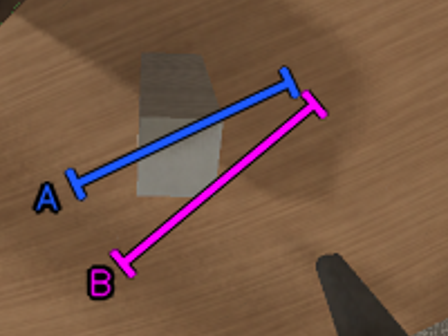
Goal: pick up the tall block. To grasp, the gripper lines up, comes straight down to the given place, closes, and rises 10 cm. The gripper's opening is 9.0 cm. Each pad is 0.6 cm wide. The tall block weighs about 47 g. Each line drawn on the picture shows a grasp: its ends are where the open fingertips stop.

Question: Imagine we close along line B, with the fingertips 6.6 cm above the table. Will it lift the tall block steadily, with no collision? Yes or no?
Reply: No
